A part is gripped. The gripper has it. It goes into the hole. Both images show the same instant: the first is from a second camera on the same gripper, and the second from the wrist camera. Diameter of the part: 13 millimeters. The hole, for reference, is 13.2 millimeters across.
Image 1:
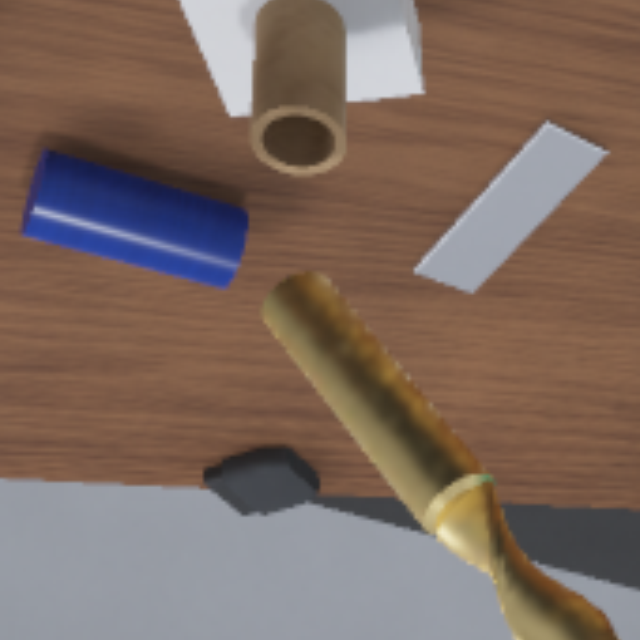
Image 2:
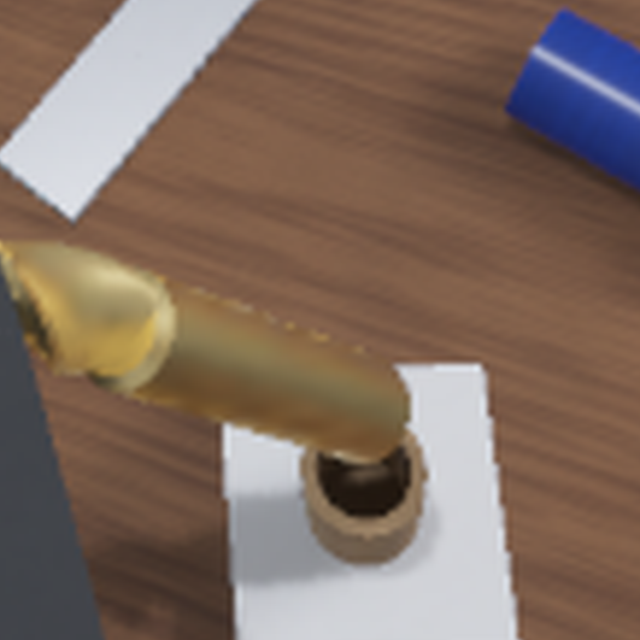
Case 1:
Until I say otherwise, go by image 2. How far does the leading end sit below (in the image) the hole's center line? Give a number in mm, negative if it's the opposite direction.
-1
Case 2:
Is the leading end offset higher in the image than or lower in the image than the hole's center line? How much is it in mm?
higher, 1 mm
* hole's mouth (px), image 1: (299, 141)
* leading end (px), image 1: (294, 297)
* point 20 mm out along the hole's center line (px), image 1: (297, 219)
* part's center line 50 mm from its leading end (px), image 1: (448, 491)
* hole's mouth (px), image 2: (363, 469)
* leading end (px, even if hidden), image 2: (369, 409)
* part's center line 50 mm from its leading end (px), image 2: (139, 334)
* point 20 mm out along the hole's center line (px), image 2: (363, 443)
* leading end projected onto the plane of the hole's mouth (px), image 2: (367, 462)
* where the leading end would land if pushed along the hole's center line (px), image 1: (296, 145)
